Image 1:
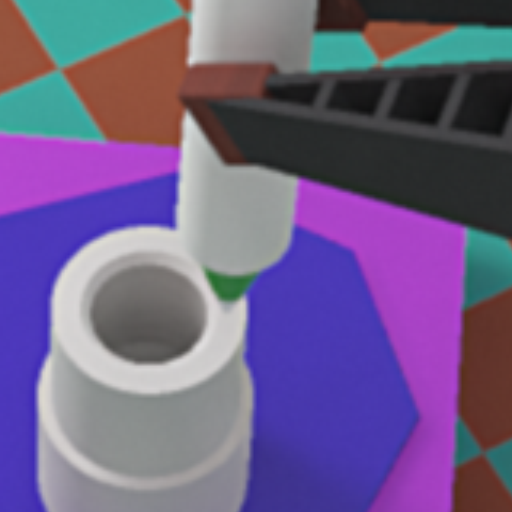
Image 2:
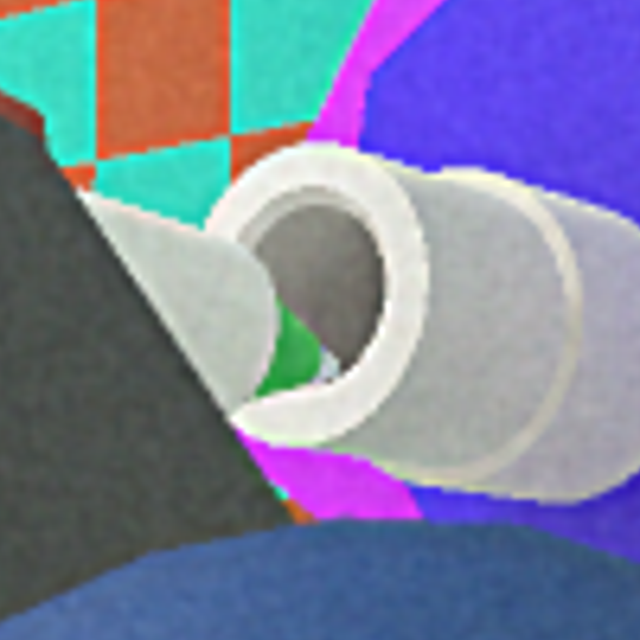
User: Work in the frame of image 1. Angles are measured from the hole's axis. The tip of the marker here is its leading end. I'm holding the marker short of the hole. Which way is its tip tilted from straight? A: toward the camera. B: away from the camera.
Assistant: A

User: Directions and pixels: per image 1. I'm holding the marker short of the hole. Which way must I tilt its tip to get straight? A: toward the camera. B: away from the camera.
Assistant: B

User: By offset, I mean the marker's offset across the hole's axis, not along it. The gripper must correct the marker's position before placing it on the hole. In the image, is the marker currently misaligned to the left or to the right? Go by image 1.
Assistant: To the right

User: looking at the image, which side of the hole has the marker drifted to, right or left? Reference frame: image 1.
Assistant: right

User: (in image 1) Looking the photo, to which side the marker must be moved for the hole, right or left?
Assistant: Left

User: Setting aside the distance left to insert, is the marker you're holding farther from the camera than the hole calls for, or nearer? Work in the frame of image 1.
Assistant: Nearer
